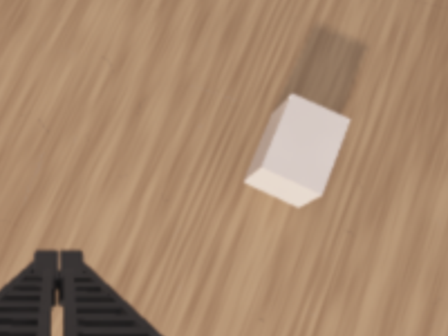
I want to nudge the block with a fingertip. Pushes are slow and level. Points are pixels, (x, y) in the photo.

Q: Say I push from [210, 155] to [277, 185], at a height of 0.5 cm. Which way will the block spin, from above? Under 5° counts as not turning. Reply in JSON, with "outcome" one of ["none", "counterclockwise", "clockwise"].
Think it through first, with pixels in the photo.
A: In the photo, it goes mostly right.
The center of mass is at [295, 151]. Projected to the push's height, it's at [288, 156].
The push's line passes below the center of mass.
Pushing right, below the center of mass, turns it counterclockwise.
Answer: {"outcome": "counterclockwise"}
